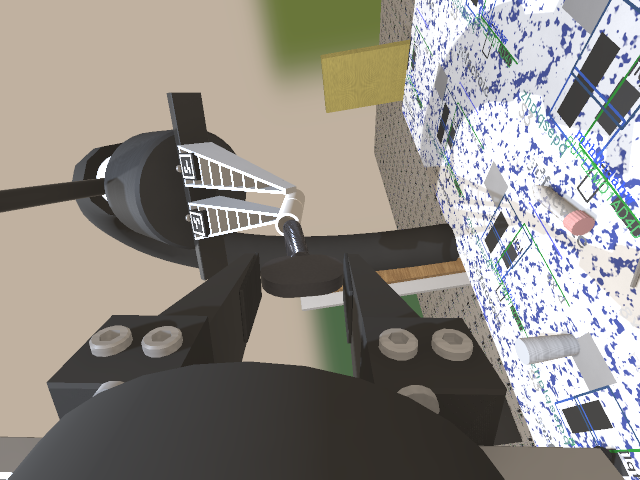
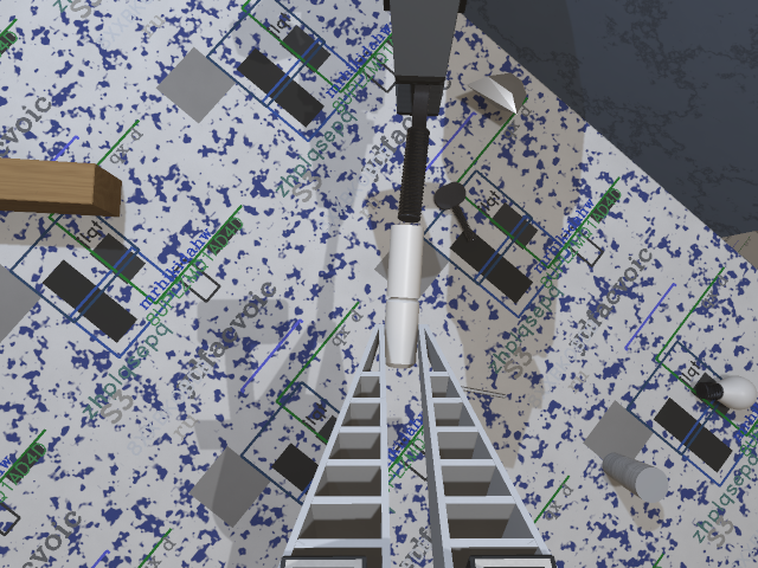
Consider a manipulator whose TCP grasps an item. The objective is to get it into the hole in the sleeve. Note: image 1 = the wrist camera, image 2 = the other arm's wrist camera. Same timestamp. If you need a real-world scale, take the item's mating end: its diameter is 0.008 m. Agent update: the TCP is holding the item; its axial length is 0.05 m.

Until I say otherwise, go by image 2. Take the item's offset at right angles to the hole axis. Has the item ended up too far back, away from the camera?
Yes
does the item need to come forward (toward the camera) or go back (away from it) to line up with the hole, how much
forward, 2 mm
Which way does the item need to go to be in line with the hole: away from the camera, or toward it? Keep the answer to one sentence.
It needs to go toward the camera.
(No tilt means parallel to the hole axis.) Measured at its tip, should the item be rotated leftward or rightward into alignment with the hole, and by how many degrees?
Rightward, 3°
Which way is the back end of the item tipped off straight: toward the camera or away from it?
The back end is tipped away from the camera.
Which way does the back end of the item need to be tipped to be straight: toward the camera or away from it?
The back end needs to be tipped toward the camera.
